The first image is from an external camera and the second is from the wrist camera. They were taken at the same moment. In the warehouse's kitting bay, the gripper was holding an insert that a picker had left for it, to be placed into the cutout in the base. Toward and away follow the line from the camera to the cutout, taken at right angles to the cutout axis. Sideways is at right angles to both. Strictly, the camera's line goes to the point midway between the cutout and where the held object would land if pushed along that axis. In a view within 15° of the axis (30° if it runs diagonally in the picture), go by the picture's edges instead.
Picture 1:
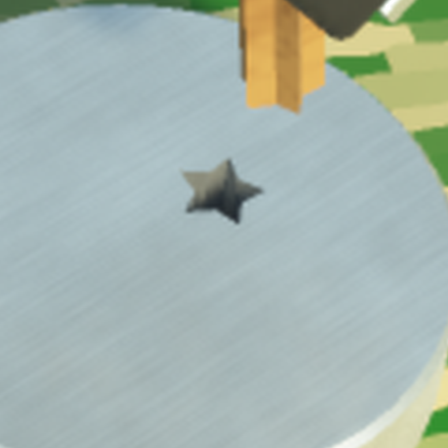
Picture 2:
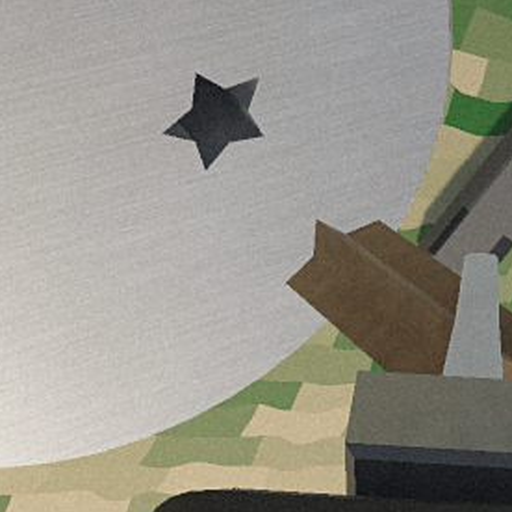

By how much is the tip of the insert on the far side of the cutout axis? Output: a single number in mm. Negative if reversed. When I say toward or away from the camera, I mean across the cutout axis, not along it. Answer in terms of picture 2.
+8.4
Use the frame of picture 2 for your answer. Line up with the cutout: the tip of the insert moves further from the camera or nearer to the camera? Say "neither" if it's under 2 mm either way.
nearer
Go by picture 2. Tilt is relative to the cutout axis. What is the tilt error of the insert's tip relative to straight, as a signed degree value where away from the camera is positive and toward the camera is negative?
+10°
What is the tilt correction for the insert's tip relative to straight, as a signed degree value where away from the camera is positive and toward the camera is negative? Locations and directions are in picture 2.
-10°
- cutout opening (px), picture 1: [219, 191]
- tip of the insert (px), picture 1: [280, 89]
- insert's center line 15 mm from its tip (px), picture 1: [279, 29]
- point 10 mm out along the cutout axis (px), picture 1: [225, 159]
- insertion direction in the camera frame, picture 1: [-0.04, 0.68, 0.73]
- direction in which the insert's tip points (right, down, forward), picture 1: [0.08, 0.79, 0.61]
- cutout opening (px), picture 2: [218, 118]
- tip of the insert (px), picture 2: [339, 265]
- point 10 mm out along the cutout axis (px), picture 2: [243, 146]
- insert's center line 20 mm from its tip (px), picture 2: [405, 316]
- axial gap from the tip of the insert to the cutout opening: 35.6 mm
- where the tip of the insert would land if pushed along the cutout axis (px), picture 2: [240, 153]
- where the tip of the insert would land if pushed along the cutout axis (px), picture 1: [257, 206]
